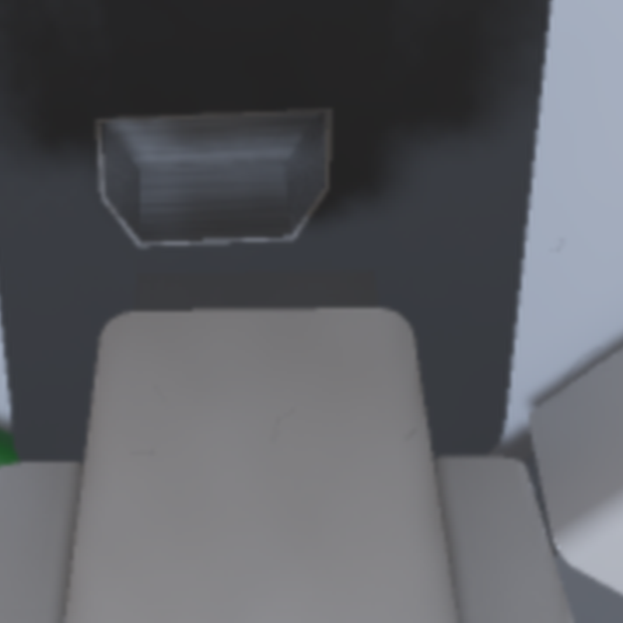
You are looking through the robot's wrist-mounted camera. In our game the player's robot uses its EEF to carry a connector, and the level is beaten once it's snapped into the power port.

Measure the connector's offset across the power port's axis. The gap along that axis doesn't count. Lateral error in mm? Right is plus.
3 mm
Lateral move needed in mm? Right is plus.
-3 mm
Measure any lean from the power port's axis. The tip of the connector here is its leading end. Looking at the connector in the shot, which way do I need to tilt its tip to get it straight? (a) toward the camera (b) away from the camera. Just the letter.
a
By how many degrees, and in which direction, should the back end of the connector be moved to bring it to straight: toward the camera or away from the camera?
19°, away from the camera
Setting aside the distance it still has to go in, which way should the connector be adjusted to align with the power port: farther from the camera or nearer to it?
Nearer
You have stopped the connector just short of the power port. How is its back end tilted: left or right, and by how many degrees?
Left, 2°
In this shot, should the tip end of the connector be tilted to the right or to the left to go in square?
It should be tilted to the left.
